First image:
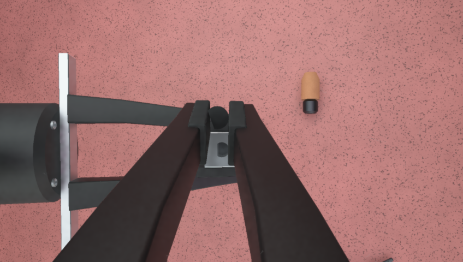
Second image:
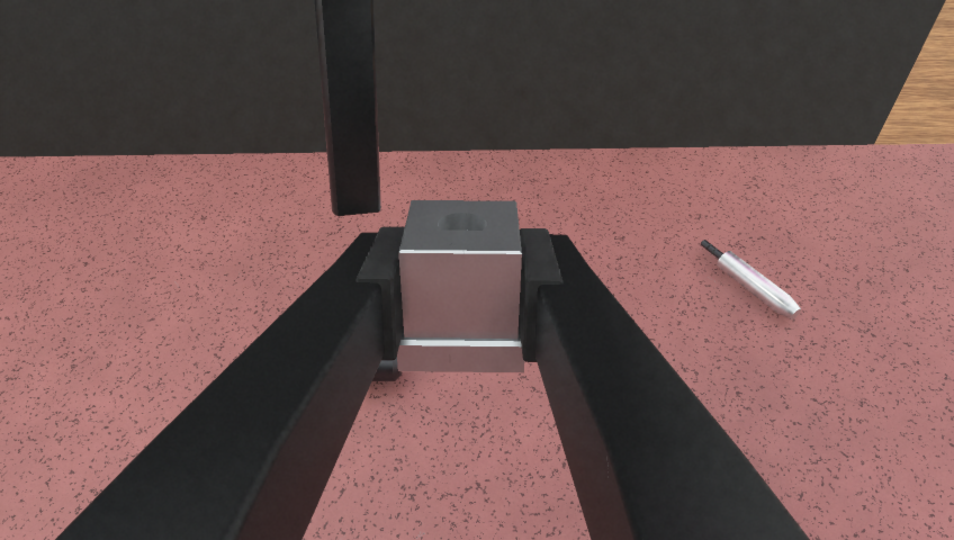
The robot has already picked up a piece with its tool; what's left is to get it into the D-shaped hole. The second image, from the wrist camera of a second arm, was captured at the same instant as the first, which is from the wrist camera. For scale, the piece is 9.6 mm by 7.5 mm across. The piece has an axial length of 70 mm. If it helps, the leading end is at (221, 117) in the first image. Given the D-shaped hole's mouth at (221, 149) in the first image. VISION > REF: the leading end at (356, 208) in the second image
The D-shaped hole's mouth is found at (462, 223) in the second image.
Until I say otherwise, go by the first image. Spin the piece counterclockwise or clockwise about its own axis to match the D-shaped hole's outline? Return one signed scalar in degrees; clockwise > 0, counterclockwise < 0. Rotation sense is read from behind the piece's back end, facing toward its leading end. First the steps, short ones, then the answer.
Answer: Across its leading end, its midline runs from (218, 110) to (223, 124)
Matched to the D-shaped hole, that would run from (221, 110) to (221, 125)
So it's rolled about 19° counterclockwise
Answer: 19
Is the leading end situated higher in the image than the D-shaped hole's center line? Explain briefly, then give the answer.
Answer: Leading end at (221, 117), D-shaped hole at (221, 149)
Gap along the axis ≈ 3.2 mm
Pushed straight in, it lands at (221, 117)
Its miss has a component of 31.9 px up in the image
Scale that way ≈ 1.54 px/mm
Offset = 31.9 / 1.54 = 20.7 mm
Answer: yes
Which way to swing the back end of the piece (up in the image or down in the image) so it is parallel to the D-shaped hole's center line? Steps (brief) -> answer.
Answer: Leading end at (221, 117)
50 mm back along its center line: (218, 117)
If it were straight, that would be at (218, 113)
The difference has a component of 3.9 px down in the image
At about 2.1 px/mm, that's 3.9 / 2.1 = 1.9 mm
Its back end leans asin(1.9 / 50) = 2° that way, so its leading end points up in the image
Answer: up
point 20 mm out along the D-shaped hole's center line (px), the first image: (220, 152)
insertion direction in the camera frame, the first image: [-0.01, -0.01, 1.00]
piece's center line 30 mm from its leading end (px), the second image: (346, 50)
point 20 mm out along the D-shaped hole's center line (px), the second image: (461, 125)
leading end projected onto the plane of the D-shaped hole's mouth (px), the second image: (357, 222)
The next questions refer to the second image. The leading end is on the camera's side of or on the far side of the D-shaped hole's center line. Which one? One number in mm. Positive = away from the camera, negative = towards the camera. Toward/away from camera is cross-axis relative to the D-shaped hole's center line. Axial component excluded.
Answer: 2.5
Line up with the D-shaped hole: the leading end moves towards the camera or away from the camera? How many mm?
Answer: towards, 2.5 mm
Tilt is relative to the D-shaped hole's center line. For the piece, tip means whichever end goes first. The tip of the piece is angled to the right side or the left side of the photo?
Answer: It is angled to the left side.
